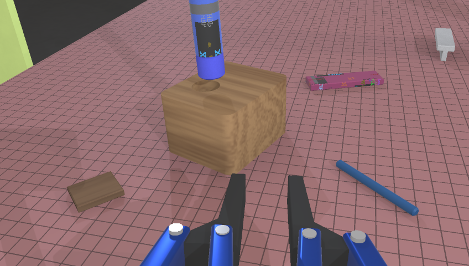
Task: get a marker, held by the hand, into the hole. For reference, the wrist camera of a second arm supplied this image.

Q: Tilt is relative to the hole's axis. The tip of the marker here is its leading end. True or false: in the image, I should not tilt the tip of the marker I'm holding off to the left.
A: False
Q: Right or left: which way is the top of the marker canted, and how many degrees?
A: Left, 2 degrees
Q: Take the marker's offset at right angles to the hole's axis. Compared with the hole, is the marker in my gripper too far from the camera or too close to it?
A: It's too close to the camera.
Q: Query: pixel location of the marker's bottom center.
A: [211, 75]
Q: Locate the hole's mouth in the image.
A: [205, 85]
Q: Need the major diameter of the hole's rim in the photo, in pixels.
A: 28 px
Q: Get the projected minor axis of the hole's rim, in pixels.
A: 12 px
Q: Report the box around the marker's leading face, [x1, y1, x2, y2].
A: [200, 70, 223, 79]
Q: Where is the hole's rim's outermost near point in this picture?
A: [206, 91]
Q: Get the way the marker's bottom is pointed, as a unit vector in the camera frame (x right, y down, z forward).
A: [0.07, 0.85, 0.52]
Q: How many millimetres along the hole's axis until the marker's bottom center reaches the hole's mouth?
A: 8 mm
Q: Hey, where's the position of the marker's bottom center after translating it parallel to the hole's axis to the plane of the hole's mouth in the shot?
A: [212, 87]
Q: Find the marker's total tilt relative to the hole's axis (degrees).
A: 2°
